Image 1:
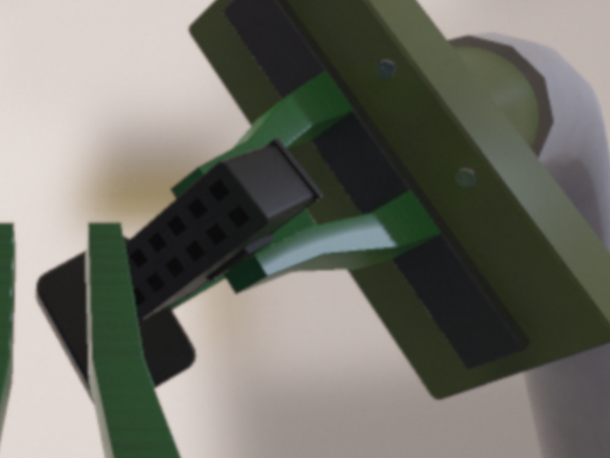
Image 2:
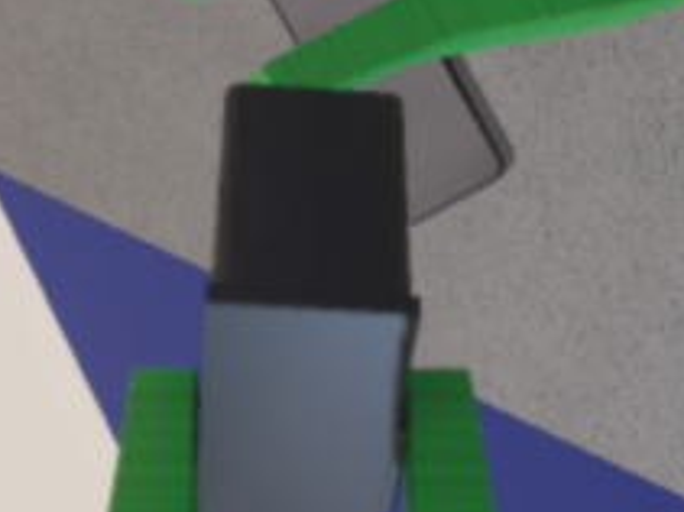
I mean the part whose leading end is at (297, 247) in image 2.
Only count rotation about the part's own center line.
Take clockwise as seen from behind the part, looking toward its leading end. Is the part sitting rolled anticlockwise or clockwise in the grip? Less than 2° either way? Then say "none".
clockwise
